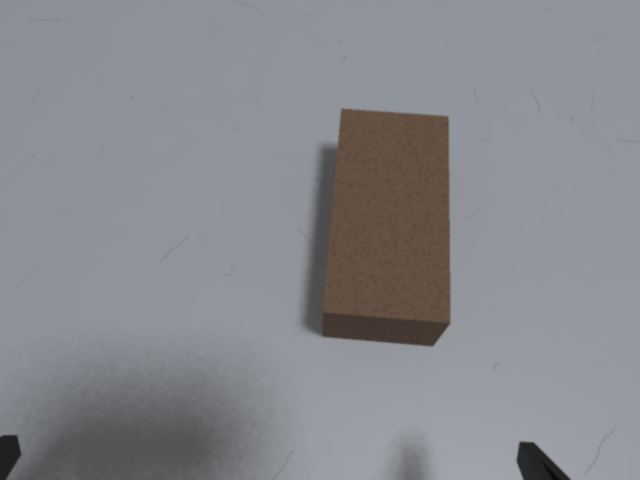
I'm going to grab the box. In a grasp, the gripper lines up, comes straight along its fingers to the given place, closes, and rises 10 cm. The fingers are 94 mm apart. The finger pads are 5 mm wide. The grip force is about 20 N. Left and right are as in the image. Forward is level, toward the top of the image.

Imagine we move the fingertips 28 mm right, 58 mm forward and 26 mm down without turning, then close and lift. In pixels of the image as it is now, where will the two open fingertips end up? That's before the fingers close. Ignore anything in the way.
(214, 230) and (557, 234)

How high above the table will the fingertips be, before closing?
24 mm

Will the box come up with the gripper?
Yes

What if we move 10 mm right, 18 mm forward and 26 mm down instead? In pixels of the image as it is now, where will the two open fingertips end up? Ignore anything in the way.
(126, 376) and (512, 381)

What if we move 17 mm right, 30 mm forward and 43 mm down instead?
(177, 345) and (511, 349)
